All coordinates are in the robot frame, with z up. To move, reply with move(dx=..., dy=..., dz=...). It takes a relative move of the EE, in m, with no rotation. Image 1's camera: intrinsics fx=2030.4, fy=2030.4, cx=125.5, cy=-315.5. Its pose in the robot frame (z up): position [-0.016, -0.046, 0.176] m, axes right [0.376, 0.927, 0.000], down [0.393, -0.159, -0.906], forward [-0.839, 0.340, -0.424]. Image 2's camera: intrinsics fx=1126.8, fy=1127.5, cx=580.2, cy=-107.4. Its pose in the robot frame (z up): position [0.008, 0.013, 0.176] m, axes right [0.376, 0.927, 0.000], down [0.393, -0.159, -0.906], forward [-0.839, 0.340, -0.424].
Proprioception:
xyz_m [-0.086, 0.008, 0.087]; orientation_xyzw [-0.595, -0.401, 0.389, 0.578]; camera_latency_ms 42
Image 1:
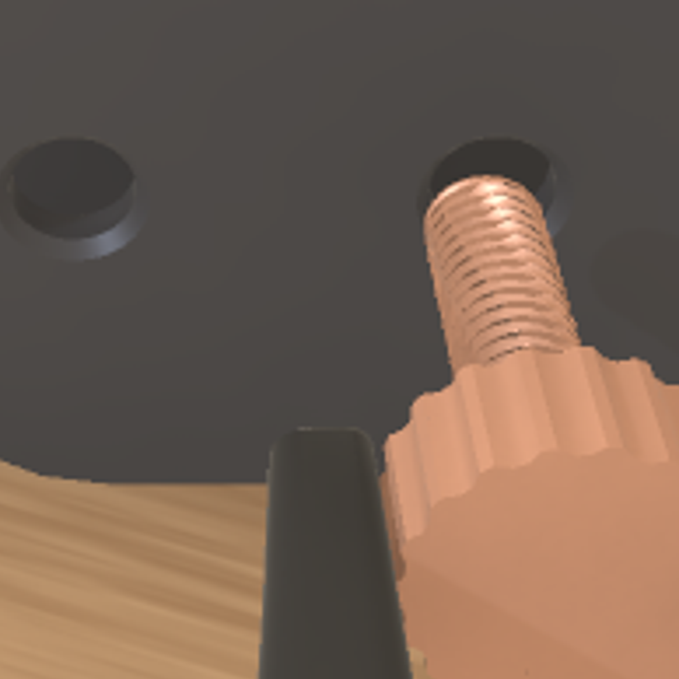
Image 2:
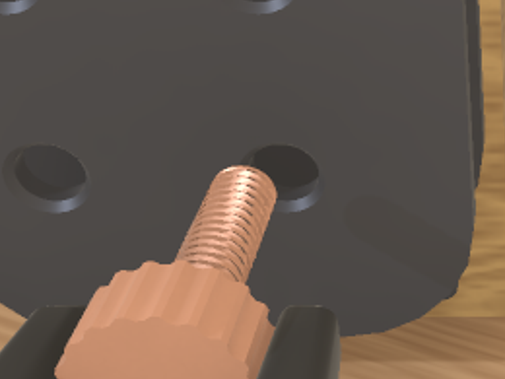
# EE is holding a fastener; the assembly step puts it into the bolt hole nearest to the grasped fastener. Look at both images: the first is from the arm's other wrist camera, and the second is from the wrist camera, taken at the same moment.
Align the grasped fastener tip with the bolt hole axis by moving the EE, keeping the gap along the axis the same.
move(dx=0.001, dy=0.002, dz=-0.004)
